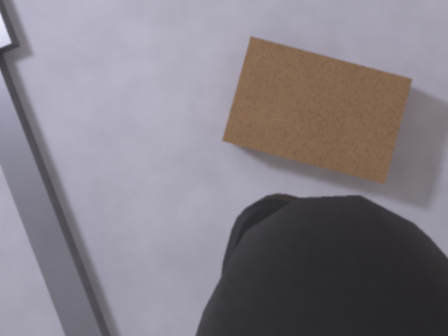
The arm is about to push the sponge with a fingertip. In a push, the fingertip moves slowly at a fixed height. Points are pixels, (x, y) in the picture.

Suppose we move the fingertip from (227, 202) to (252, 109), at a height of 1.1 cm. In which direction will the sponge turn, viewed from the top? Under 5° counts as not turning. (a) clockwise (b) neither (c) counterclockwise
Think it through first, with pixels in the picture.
In the picture, it goes mostly up.
The center of mass is at (317, 111).
The push's line passes left of the center of mass.
Pushing up, left of the center of mass, turns it clockwise.
Answer: a
